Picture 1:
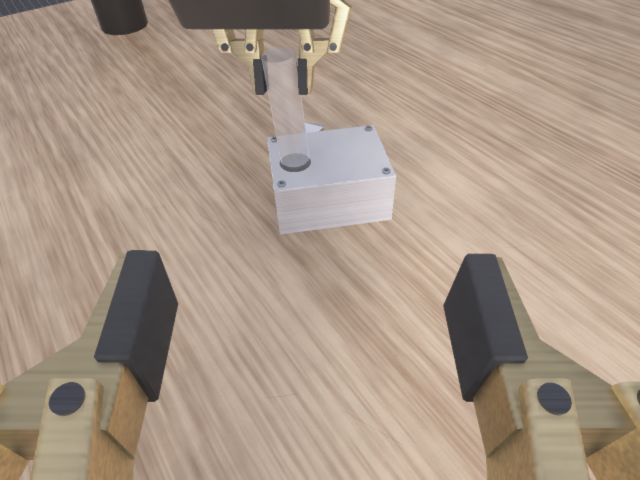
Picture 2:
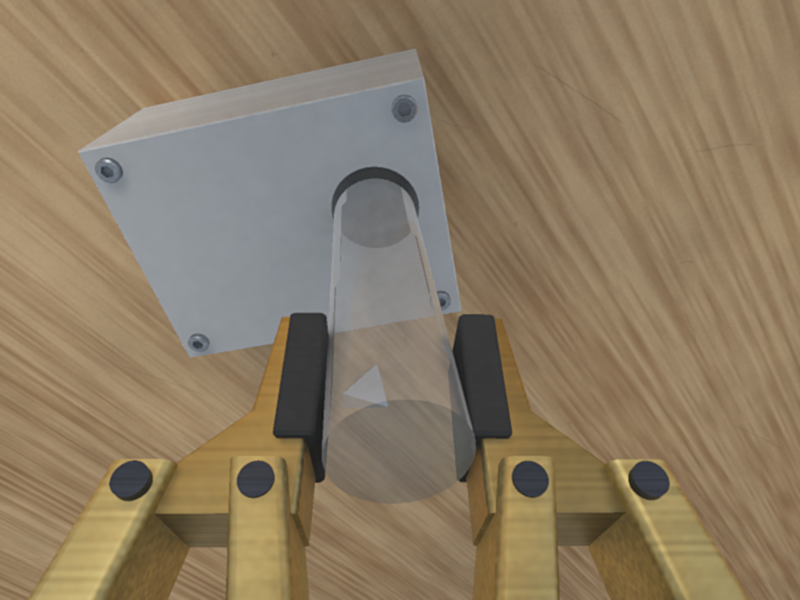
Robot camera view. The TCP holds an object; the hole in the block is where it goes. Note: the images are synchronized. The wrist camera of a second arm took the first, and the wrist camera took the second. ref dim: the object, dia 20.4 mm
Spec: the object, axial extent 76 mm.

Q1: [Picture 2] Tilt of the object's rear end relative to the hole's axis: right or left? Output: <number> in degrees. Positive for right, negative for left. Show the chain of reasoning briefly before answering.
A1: Tip at [374, 216]
50 mm back along its center line: [387, 336]
If it were straight, that would be at [369, 337]
The difference has a component of 17.7 px right
At about 5.79 px/mm, that's 17.7 / 5.79 = 3.1 mm
Its rear end leans asin(3.1 / 50) = 4° that way, so its tip points left
Final answer: +4

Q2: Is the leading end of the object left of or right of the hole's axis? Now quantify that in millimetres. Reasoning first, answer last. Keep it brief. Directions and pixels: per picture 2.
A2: Tip at [374, 216], hole at [375, 209]
Gap along the axis ≈ 1.9 mm
Pushed straight in, it lands at [375, 212]
Its miss has a component of 0.2 px left
Scale that way ≈ 3.94 px/mm
Offset = 0.2 / 3.94 = 0.1 mm
Final answer: 0.1 mm left

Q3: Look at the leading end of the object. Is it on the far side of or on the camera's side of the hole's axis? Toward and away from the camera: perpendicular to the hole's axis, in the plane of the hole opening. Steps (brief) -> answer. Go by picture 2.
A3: Picture 2: tip at [374, 216], hole at [375, 209]
Picture 1: tip at [295, 159], hole at [295, 162]
Let g be the gap along the axis, d the offset away from picture 2's camera, and s the offset to the right in picture 2
s ≈ 0.0 mm
In picture 2 it looks 1.7 mm out along the axis: 0.4 g + 0.91 d = 1.7
In picture 1 it looks 2.1 mm out along the axis: 0.81 g + 0.58 d + 0.11 s = 2.1
Solving: g = 1.8 mm, d = 1.1 mm
Final answer: Far side
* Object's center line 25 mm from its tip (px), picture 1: [290, 128]
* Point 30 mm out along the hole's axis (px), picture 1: [292, 125]
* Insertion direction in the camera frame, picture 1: [0.03, 0.70, 0.72]
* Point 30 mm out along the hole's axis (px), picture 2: [372, 268]
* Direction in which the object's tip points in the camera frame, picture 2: [-0.08, -0.55, 0.83]
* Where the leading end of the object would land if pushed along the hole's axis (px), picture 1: [295, 161]
